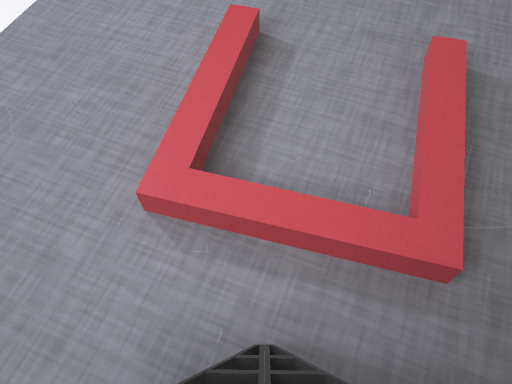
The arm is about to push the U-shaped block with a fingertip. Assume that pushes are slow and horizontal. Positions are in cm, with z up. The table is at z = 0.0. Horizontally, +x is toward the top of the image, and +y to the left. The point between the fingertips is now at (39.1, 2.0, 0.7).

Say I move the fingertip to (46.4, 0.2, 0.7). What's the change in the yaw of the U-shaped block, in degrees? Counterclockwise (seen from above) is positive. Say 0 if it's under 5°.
0

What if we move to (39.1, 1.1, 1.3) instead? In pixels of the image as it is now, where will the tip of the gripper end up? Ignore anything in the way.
(292, 347)

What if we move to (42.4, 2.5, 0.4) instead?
(249, 265)
